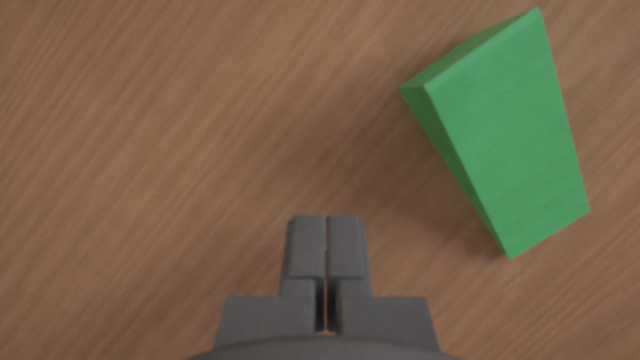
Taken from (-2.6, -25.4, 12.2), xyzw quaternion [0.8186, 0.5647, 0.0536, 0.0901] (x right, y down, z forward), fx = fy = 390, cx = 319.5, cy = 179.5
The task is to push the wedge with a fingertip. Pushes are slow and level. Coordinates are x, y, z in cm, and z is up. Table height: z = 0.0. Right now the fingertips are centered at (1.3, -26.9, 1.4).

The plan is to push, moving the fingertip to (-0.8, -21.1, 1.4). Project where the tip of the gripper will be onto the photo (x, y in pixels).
(498, 100)

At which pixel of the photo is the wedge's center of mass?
(493, 129)

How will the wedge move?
It slides, and turns clockwise by about 35° (seen from above).

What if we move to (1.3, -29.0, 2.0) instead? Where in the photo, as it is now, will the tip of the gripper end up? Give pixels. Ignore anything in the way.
(255, 276)

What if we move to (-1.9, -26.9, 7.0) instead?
(240, 183)
